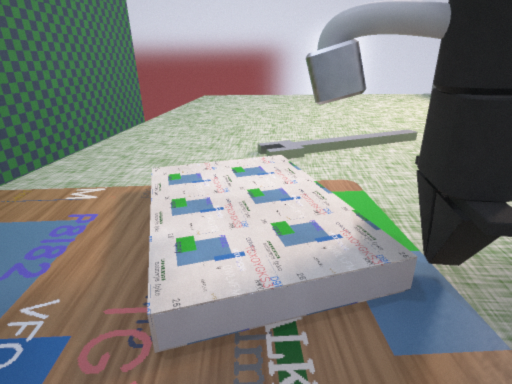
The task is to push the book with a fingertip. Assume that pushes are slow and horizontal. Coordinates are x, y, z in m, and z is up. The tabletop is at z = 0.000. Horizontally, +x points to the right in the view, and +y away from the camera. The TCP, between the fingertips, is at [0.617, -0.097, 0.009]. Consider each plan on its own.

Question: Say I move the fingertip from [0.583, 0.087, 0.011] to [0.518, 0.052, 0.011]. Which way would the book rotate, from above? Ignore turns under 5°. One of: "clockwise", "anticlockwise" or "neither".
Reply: anticlockwise

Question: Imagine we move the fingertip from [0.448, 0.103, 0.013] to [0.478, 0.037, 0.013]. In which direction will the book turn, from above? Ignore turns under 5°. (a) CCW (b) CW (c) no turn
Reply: c

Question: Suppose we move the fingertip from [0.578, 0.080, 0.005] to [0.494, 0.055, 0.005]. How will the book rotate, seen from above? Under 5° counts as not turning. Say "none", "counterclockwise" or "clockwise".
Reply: counterclockwise
